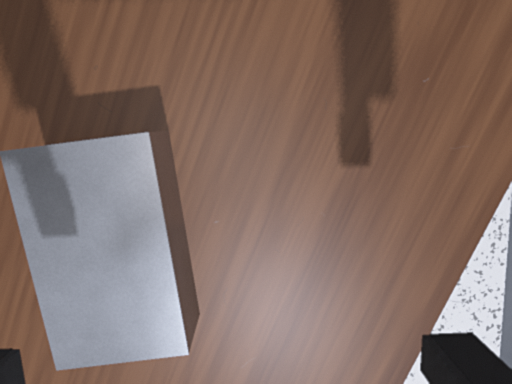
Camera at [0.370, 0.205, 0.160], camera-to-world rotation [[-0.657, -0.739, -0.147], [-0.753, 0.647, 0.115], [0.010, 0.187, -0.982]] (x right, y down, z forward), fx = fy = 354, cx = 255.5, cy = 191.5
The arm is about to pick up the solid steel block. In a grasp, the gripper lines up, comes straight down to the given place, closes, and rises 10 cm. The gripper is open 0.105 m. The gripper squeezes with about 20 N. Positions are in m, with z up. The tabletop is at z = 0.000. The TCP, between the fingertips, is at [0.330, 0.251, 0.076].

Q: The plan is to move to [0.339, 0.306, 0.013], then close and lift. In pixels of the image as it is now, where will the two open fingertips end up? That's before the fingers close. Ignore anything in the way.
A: [13, 330] and [244, 321]

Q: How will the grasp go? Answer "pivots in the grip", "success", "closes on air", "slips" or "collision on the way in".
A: pivots in the grip

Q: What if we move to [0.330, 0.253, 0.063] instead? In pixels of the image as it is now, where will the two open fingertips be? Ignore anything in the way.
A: [46, 338] and [393, 326]

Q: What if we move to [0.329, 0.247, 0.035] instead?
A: [100, 288] and [378, 278]

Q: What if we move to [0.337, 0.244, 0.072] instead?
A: [28, 324] and [417, 311]

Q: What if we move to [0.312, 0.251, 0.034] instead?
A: [125, 323] and [396, 314]

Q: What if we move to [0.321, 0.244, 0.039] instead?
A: [117, 303] and [401, 293]

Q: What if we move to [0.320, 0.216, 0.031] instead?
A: [179, 250] and [454, 240]
